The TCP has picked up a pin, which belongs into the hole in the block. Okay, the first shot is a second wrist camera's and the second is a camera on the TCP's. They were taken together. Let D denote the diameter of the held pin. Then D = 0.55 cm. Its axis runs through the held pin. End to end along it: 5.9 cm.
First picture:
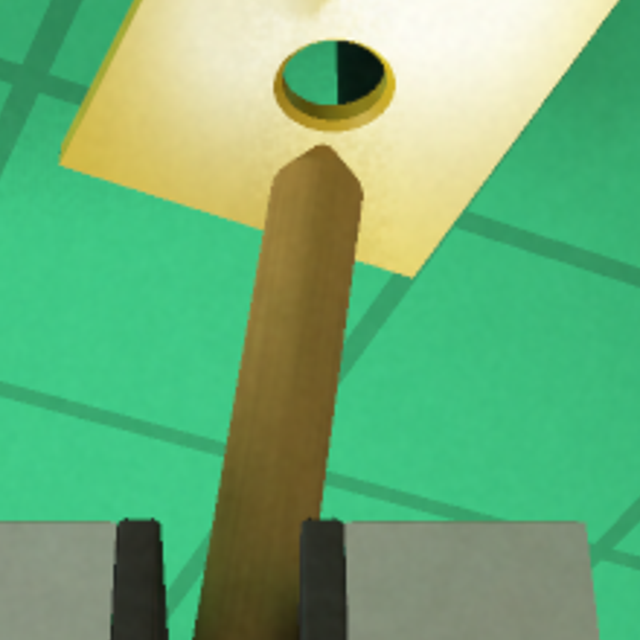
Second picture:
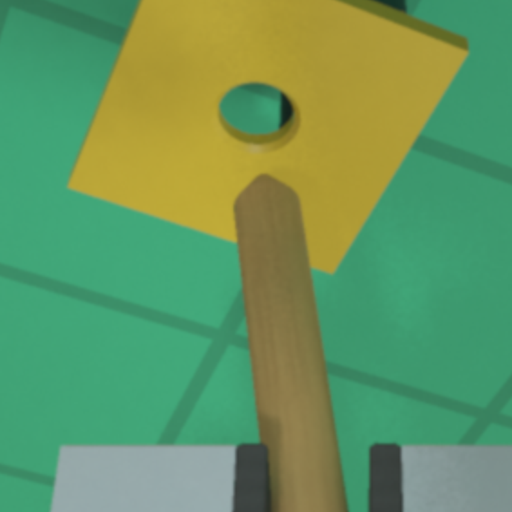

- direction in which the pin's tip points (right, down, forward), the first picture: [0.12, -0.80, 0.59]
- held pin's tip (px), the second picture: [263, 180]
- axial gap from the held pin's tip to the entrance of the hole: 7 mm
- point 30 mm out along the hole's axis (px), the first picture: [345, 462]
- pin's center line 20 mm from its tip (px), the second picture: [286, 354]
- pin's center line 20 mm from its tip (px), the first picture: [283, 406]
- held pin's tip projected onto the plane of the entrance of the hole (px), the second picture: [266, 127]
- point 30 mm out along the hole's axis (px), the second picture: [240, 376]
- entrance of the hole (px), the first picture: [334, 86]
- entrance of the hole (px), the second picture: [256, 118]
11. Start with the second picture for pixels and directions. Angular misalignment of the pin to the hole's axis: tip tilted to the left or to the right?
left
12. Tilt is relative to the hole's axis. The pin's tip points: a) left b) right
a
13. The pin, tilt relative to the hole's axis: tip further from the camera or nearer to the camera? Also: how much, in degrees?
1° further
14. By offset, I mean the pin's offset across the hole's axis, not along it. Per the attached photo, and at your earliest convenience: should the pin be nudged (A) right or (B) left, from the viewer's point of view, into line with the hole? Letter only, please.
B
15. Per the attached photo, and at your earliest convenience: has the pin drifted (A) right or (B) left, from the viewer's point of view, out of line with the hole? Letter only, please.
A
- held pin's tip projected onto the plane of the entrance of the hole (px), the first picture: [321, 74]
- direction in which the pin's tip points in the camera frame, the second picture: [-0.12, -0.76, 0.64]
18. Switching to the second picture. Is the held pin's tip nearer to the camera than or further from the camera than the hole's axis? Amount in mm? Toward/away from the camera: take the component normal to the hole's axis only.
1 mm further
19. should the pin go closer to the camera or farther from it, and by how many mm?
closer to the camera, 1 mm
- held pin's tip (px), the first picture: [323, 153]
